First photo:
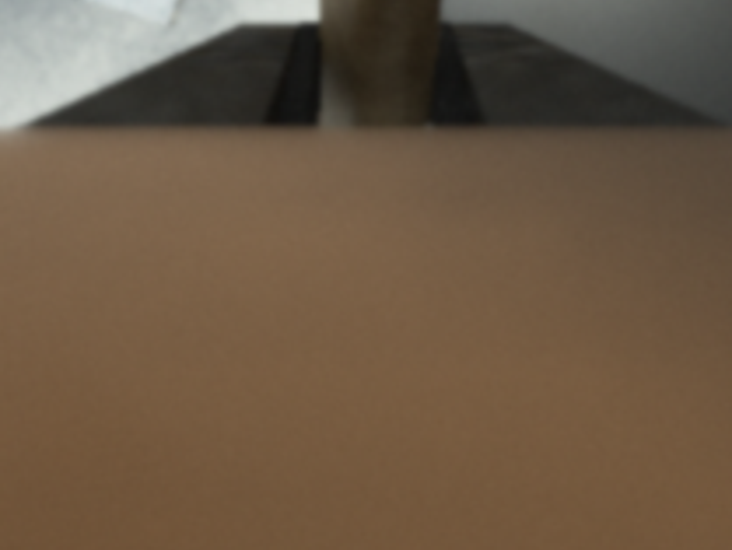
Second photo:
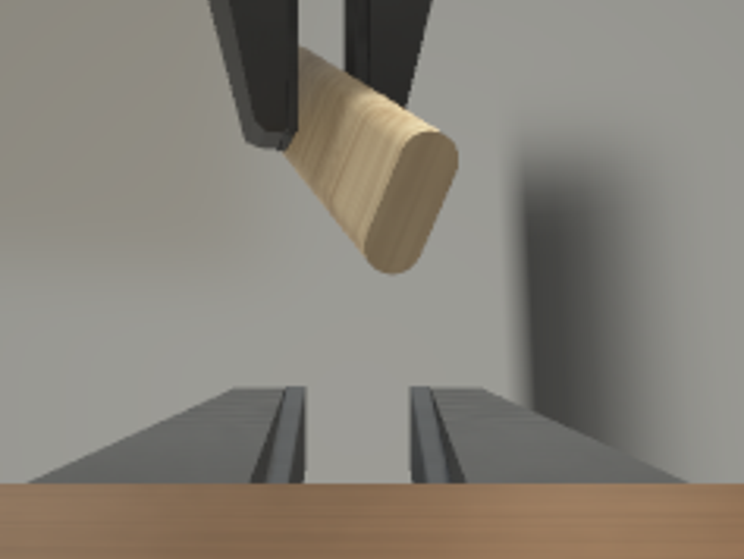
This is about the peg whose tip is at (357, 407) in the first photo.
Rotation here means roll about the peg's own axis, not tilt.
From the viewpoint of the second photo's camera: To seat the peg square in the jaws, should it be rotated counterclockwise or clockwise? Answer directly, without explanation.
Counterclockwise
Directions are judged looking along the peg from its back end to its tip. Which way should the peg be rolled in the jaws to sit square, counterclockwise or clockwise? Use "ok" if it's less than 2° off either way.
Clockwise
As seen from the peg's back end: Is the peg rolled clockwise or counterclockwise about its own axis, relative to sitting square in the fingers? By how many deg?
Counterclockwise, 15°
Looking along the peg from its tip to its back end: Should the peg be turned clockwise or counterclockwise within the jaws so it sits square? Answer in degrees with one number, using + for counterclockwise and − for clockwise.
15
